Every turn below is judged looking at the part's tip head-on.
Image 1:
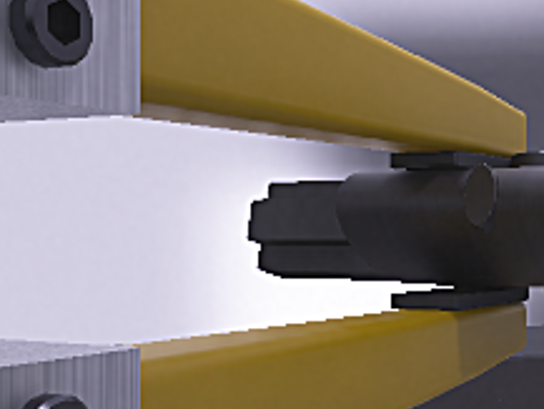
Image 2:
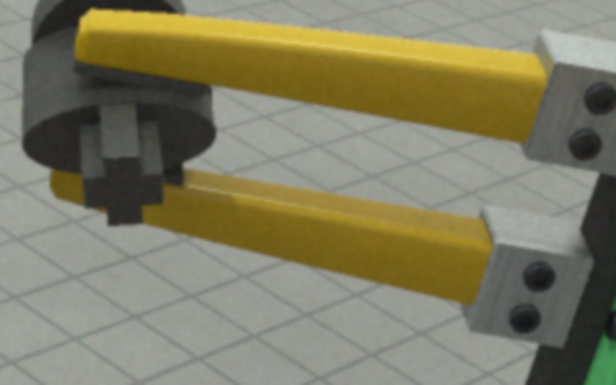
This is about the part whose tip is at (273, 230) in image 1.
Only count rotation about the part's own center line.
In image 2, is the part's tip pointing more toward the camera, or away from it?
toward
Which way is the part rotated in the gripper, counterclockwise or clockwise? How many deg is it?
counterclockwise, 14°
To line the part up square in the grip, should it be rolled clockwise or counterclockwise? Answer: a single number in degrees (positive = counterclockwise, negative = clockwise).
-14
